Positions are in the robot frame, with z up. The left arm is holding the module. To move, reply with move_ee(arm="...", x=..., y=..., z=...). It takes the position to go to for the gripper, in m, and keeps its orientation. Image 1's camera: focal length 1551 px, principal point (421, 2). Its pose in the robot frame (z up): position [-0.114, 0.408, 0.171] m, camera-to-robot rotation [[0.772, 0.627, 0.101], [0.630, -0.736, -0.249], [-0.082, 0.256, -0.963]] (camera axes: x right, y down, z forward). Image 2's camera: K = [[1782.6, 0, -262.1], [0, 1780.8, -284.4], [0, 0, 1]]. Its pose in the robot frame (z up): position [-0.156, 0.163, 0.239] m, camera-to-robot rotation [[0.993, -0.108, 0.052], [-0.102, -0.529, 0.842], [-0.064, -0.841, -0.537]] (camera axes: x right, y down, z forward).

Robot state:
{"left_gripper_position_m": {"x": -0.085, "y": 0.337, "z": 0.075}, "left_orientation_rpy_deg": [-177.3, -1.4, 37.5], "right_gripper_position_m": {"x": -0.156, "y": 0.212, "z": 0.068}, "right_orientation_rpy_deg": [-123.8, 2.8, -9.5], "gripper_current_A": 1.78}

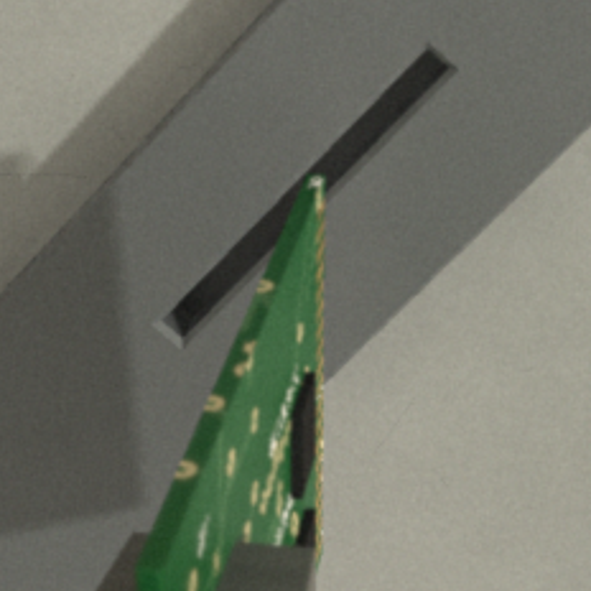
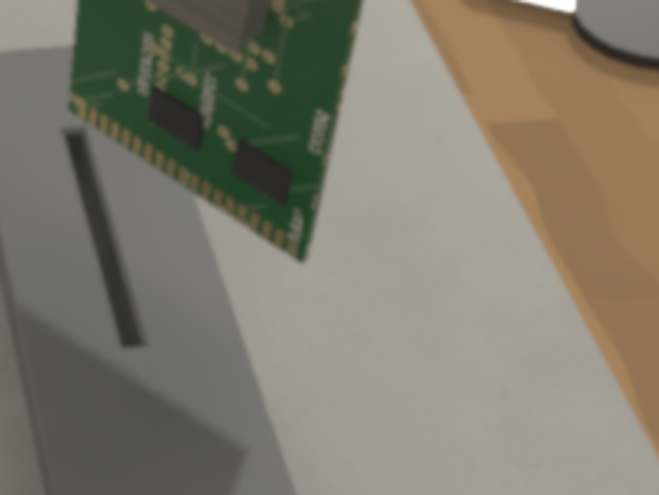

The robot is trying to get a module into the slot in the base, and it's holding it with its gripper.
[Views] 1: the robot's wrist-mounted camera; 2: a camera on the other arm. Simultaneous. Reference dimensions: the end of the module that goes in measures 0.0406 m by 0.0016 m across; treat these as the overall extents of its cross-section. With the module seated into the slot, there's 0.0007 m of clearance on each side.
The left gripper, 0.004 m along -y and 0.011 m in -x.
move_ee(arm="left", x=-0.096, y=0.333, z=0.075)
